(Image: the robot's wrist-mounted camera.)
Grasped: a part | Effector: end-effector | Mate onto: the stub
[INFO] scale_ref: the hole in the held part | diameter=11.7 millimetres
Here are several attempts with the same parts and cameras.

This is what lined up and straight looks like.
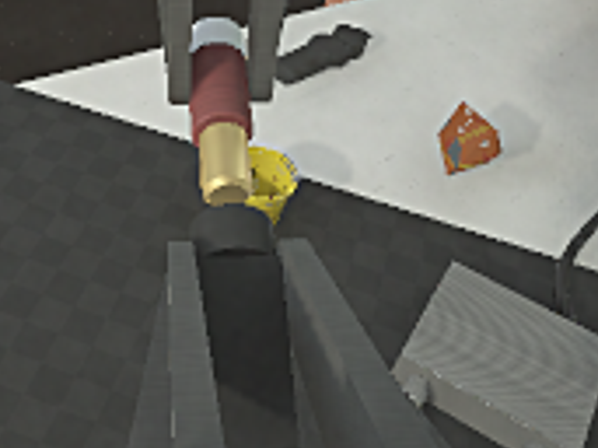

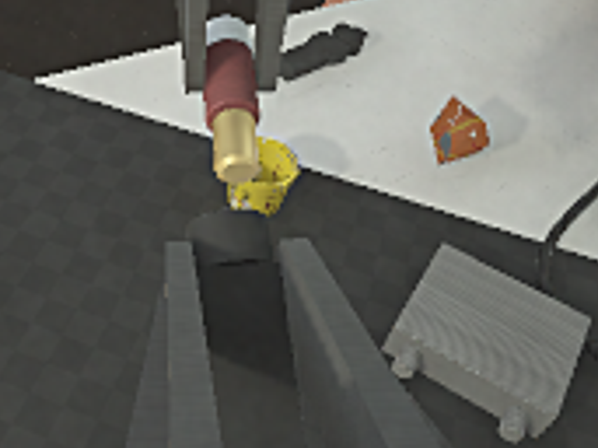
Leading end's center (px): [226, 223]
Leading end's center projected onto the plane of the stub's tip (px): [217, 125]

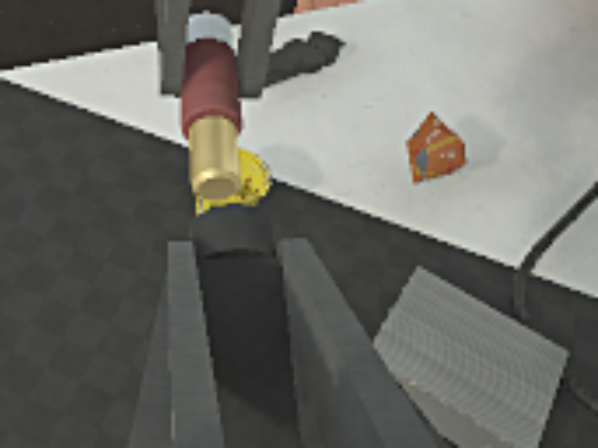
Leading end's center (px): [230, 226]
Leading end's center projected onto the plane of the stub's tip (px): [226, 185]

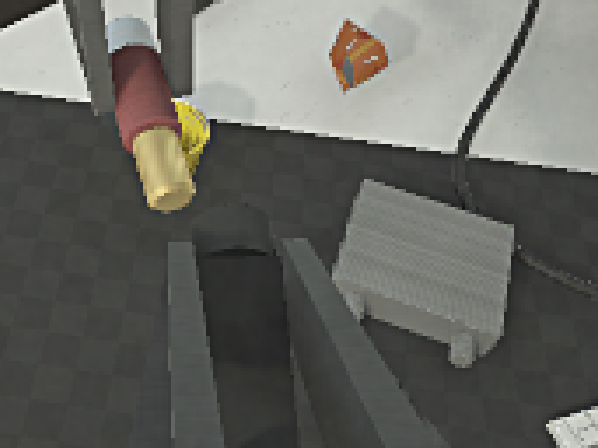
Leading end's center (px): [230, 226]
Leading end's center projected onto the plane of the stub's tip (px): [212, 174]

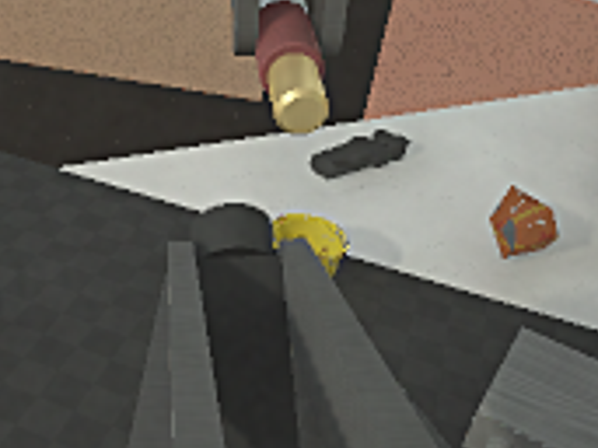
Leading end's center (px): [230, 226]
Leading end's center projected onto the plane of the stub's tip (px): [228, 197]

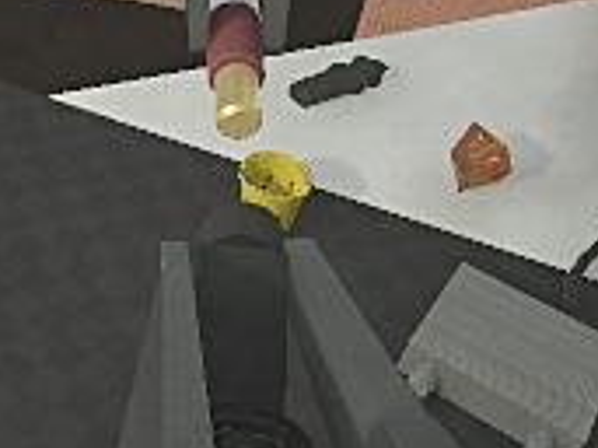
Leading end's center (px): [242, 232]
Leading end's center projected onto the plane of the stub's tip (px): [237, 137]

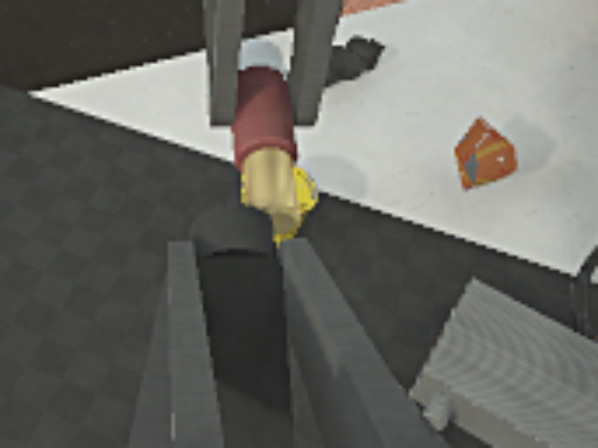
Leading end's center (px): [231, 226]
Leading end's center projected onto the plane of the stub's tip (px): [231, 219]

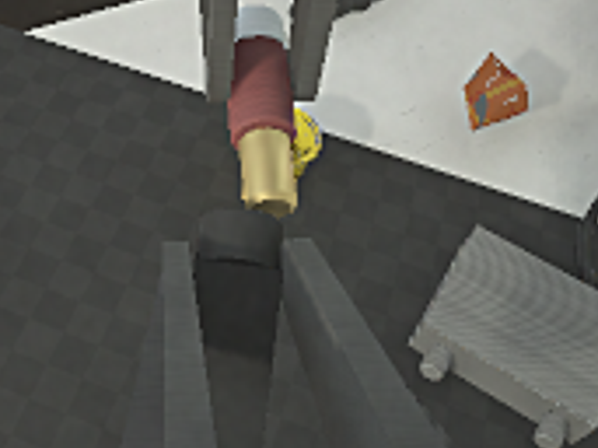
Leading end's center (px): [242, 224]
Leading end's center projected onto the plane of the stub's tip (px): [241, 212]
